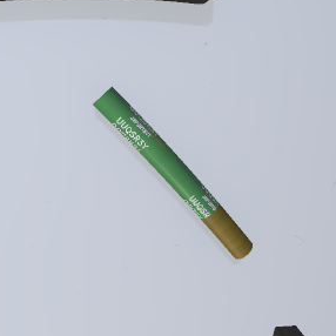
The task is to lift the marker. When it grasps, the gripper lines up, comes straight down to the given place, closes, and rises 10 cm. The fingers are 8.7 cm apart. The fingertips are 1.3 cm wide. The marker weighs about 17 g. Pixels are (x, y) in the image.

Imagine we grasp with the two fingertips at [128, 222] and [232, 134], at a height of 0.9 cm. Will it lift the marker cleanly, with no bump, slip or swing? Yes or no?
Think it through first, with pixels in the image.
Way in: clear.
The fingers overlap it by 0.8 cm from their tips.
Width at the pads: 1.5 cm
Once gripped, the pads press on it about 5° from head-on.
Weight: about 17 g
Center of mass: [180, 177], 0.0 cm horizontally from the middle of where it's gripped
The pads can hold that.
Answer: Yes
